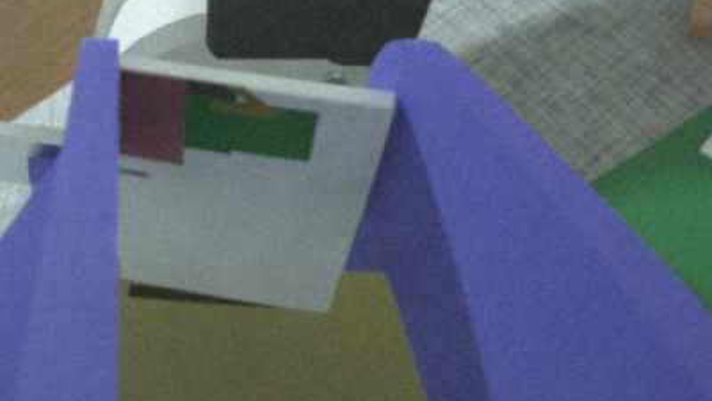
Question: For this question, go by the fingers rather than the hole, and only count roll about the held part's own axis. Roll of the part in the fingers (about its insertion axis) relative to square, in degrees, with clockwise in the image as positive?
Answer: 15.6°
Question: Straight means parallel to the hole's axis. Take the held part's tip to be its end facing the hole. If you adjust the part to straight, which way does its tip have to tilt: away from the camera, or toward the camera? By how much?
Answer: Toward the camera, 10.3 degrees
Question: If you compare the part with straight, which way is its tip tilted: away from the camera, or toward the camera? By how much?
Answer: Away from the camera, 10.3 degrees
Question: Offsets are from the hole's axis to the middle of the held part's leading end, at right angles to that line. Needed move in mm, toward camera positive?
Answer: -6 mm
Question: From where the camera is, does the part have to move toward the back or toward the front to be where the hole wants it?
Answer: back
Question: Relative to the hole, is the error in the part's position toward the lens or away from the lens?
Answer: Toward the lens
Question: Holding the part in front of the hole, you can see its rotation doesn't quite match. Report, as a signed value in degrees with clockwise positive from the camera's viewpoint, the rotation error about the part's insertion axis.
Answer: +8.4 degrees
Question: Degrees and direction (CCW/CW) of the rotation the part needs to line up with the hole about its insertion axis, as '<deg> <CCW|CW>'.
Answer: 8.4 CCW
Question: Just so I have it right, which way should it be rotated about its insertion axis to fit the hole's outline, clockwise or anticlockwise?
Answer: Anticlockwise
